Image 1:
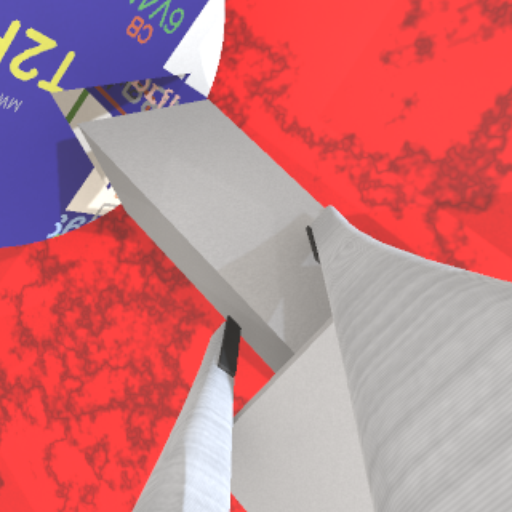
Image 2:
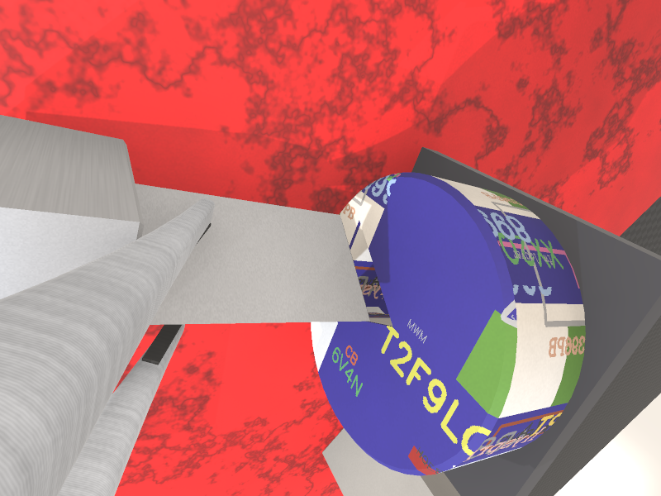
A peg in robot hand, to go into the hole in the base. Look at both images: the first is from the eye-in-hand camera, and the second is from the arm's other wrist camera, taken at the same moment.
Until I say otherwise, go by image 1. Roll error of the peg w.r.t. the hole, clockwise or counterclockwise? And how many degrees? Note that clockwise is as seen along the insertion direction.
0.4° clockwise
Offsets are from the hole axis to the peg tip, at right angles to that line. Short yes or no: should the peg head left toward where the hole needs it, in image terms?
No
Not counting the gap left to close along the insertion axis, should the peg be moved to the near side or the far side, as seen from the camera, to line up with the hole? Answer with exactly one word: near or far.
near
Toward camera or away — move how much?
1.2 mm toward the camera.
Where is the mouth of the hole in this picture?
(121, 122)
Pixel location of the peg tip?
(138, 145)
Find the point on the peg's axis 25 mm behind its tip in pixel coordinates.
(201, 209)
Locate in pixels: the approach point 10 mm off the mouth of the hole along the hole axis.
(145, 147)
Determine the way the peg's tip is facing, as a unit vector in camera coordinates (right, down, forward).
[-0.68, -0.70, 0.23]
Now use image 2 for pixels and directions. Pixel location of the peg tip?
(338, 280)
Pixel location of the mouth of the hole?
(355, 285)
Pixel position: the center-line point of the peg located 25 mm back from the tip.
(272, 277)
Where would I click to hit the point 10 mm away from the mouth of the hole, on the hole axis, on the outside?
(332, 284)
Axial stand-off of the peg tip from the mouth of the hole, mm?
7.4 mm
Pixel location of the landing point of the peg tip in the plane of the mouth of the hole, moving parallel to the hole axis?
(355, 281)
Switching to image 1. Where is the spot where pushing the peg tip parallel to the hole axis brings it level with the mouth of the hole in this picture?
(120, 127)
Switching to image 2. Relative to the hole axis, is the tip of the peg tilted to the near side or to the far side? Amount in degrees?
0.0°
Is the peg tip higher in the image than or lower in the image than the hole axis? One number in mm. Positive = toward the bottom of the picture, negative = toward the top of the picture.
-1.5
